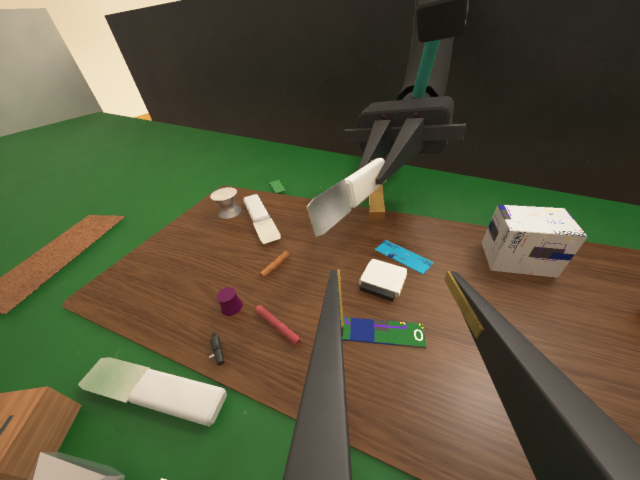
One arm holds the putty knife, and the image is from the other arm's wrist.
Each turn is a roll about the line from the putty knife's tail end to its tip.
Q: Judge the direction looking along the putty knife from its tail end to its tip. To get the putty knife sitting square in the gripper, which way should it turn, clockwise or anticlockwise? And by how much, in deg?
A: anticlockwise, 9.4°

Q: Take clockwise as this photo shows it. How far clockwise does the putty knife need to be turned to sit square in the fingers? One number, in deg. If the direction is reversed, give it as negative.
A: 9.4

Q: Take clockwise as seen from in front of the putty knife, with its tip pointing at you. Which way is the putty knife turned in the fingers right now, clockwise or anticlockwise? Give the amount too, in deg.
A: anticlockwise, 9.4°
